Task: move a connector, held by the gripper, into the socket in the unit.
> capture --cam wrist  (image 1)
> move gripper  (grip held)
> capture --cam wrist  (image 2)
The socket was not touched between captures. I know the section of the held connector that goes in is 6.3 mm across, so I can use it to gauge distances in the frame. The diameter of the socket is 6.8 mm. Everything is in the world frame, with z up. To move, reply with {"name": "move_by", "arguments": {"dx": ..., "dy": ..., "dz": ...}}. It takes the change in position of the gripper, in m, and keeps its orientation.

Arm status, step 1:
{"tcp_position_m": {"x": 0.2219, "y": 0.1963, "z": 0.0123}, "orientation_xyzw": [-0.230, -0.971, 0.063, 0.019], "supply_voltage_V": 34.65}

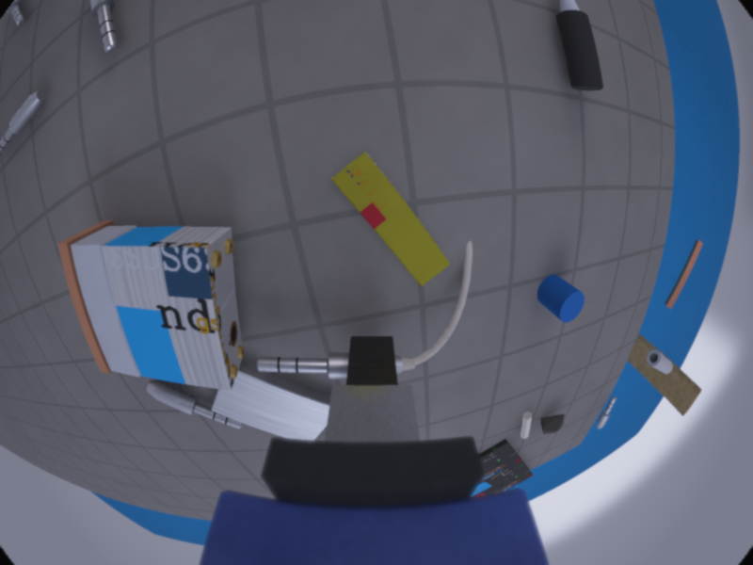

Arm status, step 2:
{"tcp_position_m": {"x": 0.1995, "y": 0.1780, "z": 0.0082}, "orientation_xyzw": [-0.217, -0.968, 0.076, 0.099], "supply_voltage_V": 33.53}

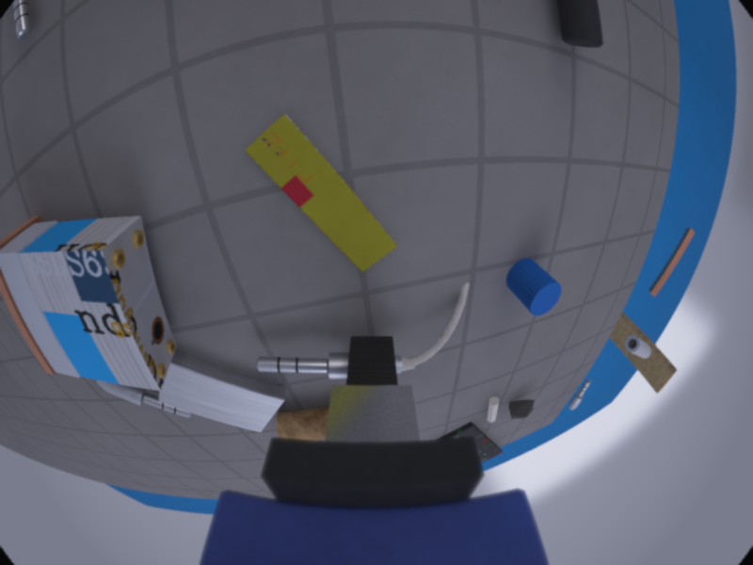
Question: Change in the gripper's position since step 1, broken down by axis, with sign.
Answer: {"x": -0.0224, "y": -0.0183, "z": -0.0041}
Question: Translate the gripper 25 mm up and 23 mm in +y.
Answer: {"name": "move_by", "arguments": {"dx": 0.0000, "dy": 0.0230, "dz": 0.0250}}
